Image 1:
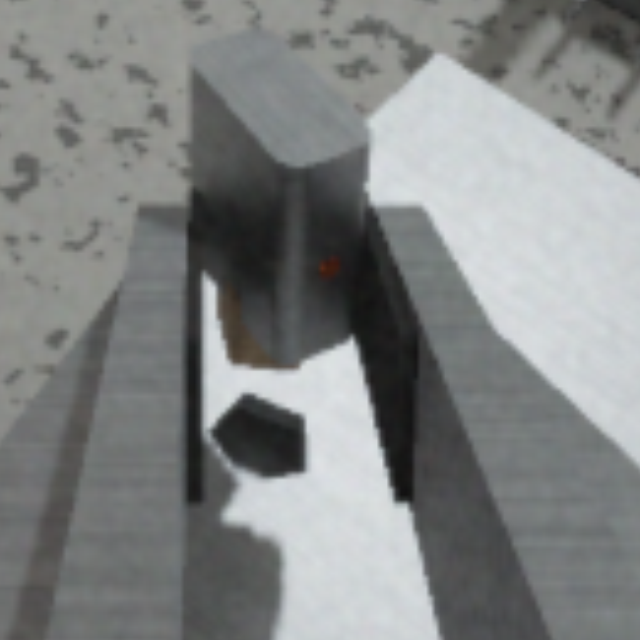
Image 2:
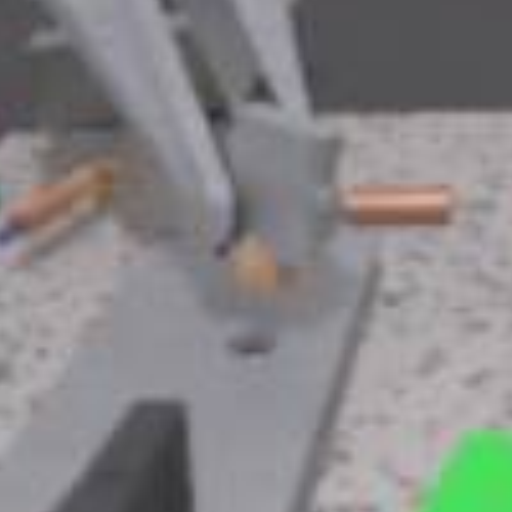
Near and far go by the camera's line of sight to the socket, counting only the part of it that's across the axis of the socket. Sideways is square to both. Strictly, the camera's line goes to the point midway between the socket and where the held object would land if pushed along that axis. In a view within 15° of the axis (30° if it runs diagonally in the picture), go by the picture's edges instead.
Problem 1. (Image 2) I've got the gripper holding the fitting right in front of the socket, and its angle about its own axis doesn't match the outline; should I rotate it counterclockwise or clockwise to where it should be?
Rotate it 26° counterclockwise.
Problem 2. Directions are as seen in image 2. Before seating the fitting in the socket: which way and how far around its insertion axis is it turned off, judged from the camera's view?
clockwise 26°
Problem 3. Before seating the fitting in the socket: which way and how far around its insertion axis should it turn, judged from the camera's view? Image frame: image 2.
counterclockwise 26°
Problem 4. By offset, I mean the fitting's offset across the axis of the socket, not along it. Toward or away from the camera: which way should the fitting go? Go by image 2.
Away from the camera
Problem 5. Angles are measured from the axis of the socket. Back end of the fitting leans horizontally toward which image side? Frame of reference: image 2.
Right
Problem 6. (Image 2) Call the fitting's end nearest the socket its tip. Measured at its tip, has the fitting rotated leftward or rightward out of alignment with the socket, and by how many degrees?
Leftward, 14°
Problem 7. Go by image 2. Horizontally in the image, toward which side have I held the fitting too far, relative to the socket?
The right.
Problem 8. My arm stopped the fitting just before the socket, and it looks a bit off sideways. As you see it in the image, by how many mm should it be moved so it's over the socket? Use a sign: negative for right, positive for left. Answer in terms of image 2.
+3.8 mm
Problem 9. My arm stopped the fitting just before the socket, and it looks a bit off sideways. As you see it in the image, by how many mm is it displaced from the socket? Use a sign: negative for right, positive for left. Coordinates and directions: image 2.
-3.8 mm
